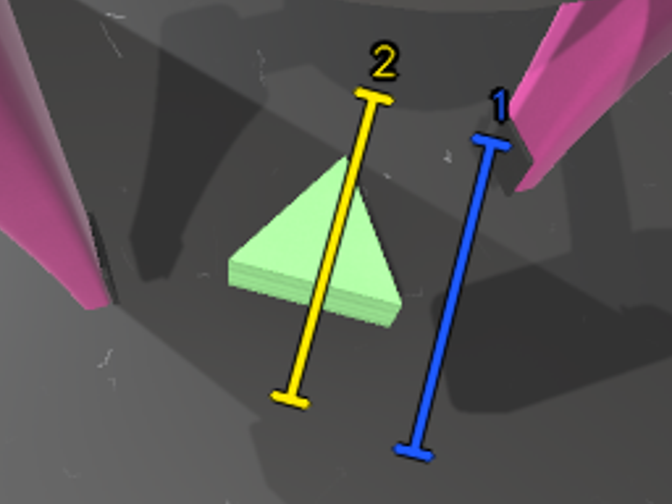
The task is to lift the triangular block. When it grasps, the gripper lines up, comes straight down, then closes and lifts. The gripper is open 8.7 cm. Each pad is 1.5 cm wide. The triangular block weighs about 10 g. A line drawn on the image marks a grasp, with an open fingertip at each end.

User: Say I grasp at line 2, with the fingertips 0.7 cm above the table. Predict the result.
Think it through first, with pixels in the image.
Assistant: Open fingertips: [290, 399] and [373, 96]
Way in: clear.
The fingers overlap it by 0.9 cm from their tips.
Width at the pads: 3.4 cm
Once gripped, the pads press on it head-on.
Weight: about 10 g
Center of mass: [321, 251], 0.5 cm horizontally from the middle of where it's gripped
The pads can hold that.
Answer: It's held firmly, and lifts cleanly.
